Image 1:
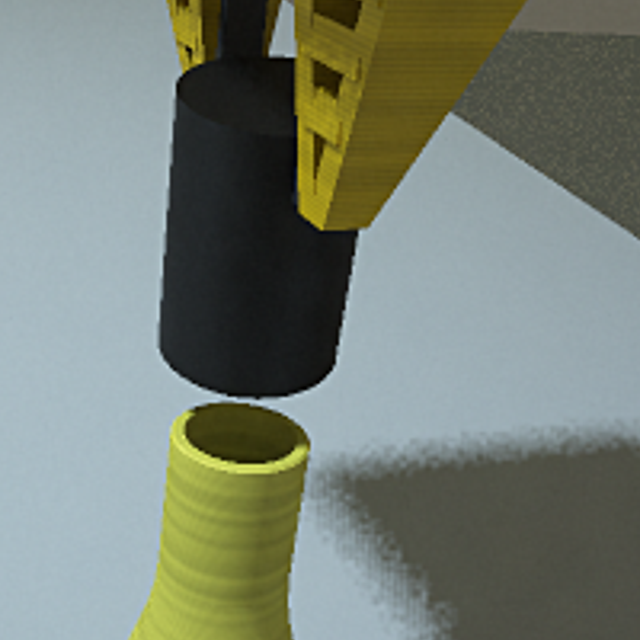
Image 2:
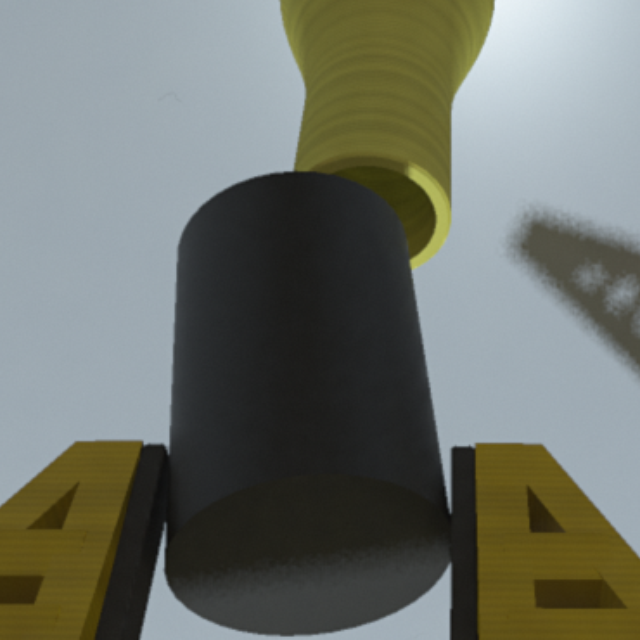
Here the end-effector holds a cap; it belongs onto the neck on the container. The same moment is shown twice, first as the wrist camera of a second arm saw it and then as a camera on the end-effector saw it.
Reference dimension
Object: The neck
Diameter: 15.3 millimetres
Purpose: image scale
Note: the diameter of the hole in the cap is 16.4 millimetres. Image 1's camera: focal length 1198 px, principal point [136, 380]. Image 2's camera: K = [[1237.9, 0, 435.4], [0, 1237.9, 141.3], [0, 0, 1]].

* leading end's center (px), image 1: [246, 347]
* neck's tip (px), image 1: [240, 434]
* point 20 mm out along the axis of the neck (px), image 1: [262, 263]
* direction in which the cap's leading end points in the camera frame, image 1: [-0.05, 0.81, 0.59]
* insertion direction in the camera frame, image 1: [-0.07, 0.89, 0.46]
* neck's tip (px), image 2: [368, 219]
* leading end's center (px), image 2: [293, 254]
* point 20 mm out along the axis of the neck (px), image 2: [355, 380]
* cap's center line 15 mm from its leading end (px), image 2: [301, 390]
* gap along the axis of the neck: 7.5 mm
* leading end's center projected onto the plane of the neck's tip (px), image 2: [301, 200]
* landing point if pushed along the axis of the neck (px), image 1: [239, 406]

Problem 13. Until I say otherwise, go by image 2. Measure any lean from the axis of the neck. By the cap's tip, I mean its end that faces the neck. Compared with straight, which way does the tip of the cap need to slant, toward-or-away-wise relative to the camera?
Away from the camera

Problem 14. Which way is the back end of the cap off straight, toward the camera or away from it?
Away from the camera, by 3°.

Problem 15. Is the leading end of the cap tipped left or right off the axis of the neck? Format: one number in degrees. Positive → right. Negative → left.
-8

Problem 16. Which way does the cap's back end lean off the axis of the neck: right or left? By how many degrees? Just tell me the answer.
8° right

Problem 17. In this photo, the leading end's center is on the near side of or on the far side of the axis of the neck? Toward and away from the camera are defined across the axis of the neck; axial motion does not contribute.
near side

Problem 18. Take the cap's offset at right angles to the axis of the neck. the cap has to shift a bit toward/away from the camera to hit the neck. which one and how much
away, 1.4 mm
